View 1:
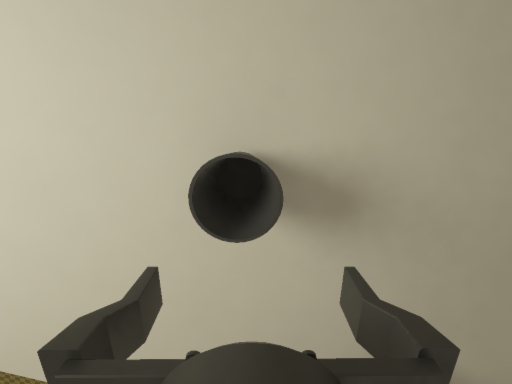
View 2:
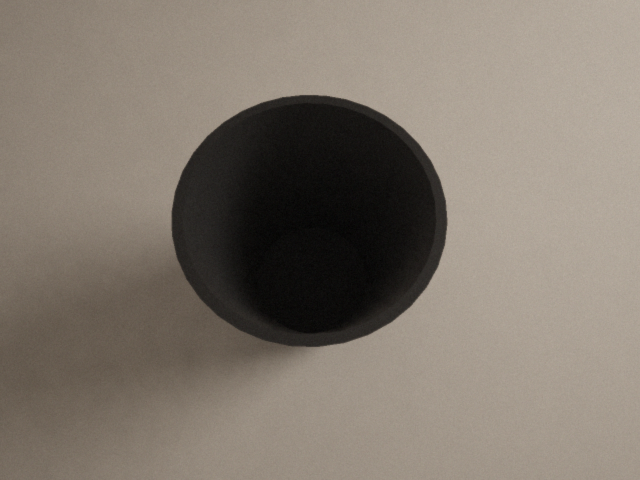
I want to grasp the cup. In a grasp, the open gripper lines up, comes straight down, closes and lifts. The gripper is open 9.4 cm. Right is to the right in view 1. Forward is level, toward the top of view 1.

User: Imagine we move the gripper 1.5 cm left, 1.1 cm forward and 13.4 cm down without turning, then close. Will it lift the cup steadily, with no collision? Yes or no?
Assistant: Yes

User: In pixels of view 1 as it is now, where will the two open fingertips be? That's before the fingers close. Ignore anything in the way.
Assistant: (189, 188) and (284, 189)

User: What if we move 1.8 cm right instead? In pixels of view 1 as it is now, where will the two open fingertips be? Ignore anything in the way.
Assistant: (194, 286) and (375, 286)
